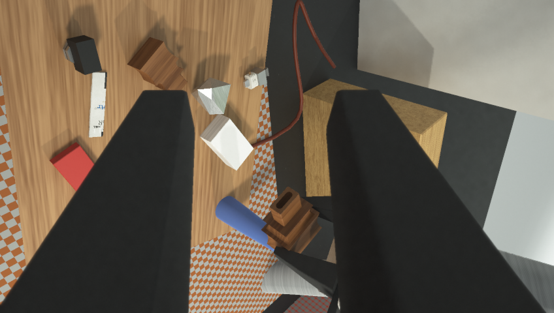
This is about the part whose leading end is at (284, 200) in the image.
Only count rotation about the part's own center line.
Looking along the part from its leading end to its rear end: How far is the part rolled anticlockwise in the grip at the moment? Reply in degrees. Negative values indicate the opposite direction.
-16
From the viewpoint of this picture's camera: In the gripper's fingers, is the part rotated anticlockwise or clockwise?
clockwise
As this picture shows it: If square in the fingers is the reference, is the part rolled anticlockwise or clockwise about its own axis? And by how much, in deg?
clockwise, 16 degrees
